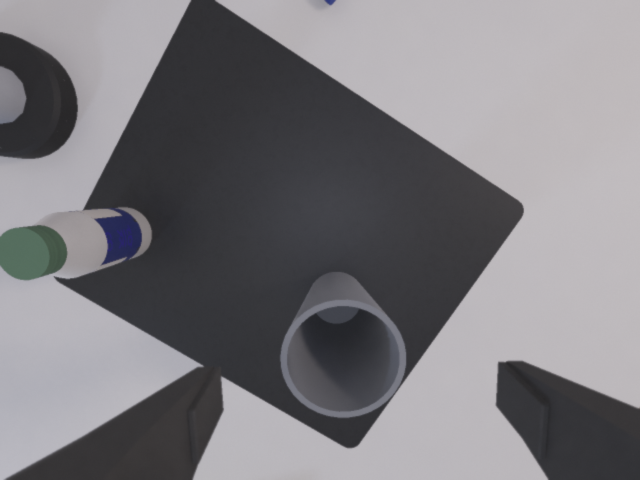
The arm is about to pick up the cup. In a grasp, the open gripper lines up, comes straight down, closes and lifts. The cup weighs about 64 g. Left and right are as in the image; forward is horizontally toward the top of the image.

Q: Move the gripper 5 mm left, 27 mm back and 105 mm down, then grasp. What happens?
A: It's held firmly, and lifts cleanly.
